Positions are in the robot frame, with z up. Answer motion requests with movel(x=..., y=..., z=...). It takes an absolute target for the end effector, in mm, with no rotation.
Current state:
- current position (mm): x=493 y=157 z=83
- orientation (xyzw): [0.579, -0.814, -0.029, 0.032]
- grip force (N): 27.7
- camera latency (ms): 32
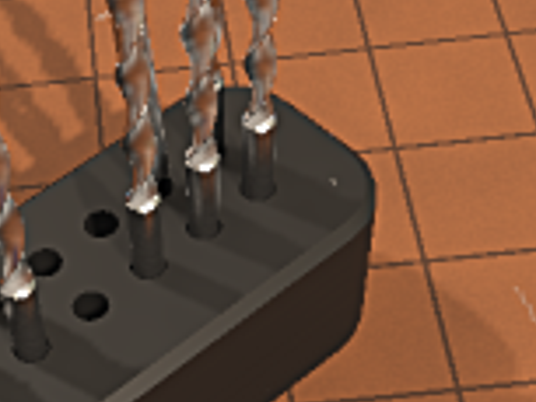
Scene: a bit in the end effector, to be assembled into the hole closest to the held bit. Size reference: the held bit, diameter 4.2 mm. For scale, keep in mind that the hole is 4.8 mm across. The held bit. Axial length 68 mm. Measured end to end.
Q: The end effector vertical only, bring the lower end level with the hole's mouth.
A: movel(x=493, y=157, z=80)

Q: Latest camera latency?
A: 32 ms

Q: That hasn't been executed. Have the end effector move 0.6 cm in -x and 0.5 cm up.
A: movel(x=487, y=157, z=88)
